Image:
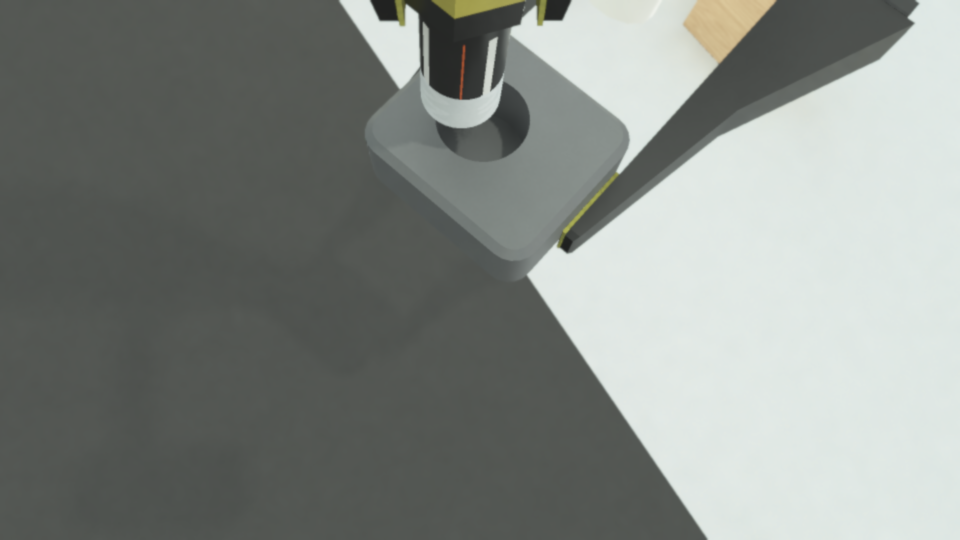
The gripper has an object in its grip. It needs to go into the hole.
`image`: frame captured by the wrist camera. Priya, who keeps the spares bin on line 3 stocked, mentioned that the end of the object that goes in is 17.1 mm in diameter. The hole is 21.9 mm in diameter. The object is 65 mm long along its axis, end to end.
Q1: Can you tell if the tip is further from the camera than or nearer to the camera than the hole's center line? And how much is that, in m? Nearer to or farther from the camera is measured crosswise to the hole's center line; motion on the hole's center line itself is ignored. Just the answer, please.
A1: Nearer, 0.0003 m
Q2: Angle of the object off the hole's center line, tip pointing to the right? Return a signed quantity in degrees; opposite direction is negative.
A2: -2
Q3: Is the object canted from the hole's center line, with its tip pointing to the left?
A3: Yes
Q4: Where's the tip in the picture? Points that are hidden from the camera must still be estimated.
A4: (460, 97)
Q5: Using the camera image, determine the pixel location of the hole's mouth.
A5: (482, 118)
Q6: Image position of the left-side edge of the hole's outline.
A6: (435, 116)
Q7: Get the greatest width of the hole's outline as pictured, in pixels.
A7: 95 px
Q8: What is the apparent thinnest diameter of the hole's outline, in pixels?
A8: 85 px
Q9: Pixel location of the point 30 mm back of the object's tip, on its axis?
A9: (465, 10)
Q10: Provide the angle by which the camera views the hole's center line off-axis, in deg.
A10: 28°
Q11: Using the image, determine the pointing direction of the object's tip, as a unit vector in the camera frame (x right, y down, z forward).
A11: [-0.06, 0.29, 0.96]
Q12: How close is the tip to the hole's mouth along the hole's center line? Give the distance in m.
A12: 0.0096 m
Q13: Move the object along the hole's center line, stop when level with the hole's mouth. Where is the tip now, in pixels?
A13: (460, 118)
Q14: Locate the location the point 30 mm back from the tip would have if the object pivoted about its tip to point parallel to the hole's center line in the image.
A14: (460, 10)
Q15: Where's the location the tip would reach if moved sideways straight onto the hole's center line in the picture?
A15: (484, 96)
